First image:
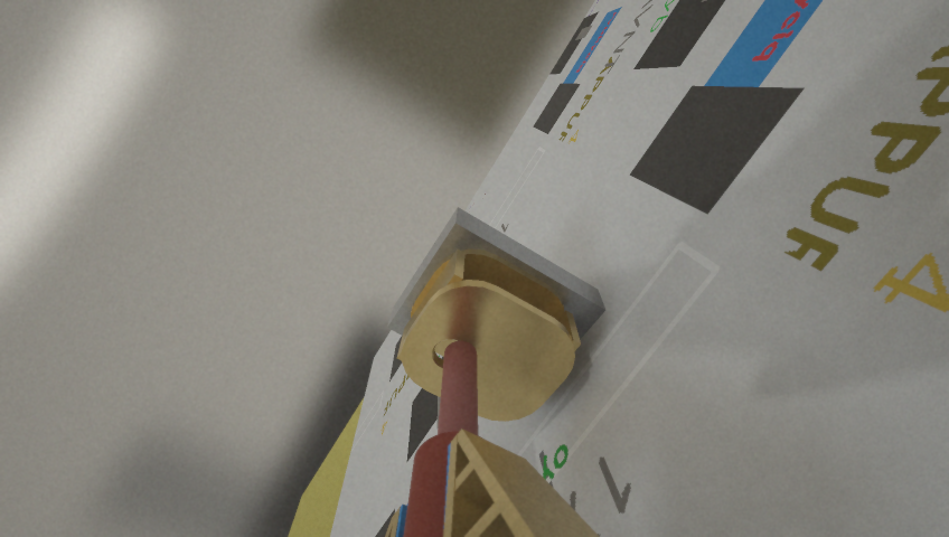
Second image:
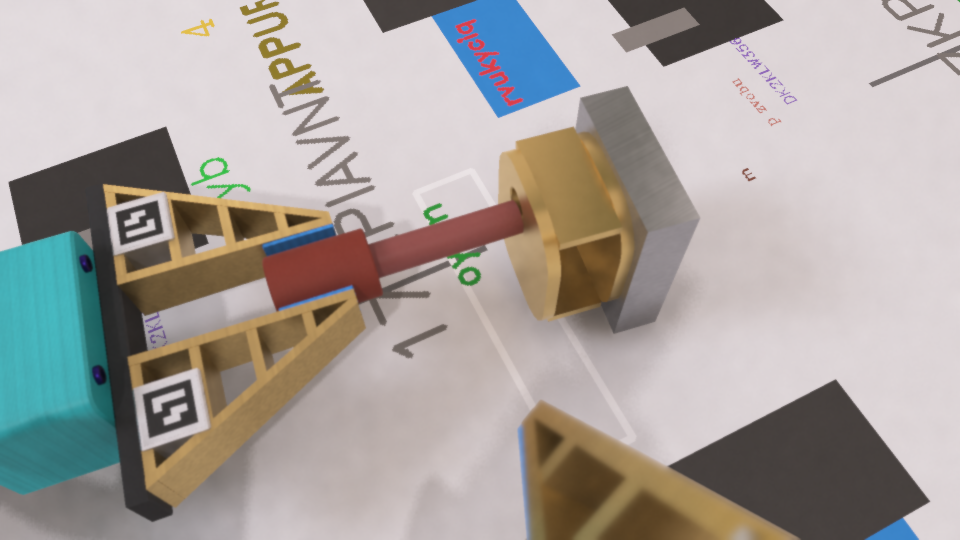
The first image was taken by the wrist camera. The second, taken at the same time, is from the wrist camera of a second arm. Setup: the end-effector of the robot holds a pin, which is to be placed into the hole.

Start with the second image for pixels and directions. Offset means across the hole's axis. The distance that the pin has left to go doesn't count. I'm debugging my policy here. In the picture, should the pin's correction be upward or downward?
Upward

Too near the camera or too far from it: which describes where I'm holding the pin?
Too far from it.

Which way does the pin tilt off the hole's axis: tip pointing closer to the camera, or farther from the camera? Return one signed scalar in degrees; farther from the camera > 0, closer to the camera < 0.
1

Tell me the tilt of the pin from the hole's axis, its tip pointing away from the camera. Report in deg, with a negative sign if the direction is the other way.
1

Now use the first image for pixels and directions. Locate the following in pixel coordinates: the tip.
[460, 354]

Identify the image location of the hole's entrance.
[450, 354]

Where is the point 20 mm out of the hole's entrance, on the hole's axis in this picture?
[446, 397]

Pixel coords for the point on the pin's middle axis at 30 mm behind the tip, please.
[458, 419]

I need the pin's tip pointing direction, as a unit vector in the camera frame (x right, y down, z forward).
[0.00, -0.42, 0.91]

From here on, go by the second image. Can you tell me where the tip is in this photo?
[517, 216]

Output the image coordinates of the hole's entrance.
[516, 206]

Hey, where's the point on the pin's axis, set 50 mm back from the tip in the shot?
[355, 266]

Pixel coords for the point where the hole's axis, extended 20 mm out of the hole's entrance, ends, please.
[452, 223]

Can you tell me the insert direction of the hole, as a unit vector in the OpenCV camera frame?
[0.95, -0.26, 0.14]

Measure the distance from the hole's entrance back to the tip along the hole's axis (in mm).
0.4 mm

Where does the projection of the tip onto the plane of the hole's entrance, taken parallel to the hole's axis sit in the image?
[518, 216]

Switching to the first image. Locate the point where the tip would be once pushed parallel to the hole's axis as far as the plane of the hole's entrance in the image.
[460, 353]

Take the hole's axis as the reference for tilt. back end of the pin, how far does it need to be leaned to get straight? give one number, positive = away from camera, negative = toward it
+2°

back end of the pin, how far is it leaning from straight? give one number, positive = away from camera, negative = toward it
-2°

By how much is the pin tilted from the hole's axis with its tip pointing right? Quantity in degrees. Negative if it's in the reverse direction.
-1

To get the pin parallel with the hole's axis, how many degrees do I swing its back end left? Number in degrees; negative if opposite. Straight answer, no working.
1
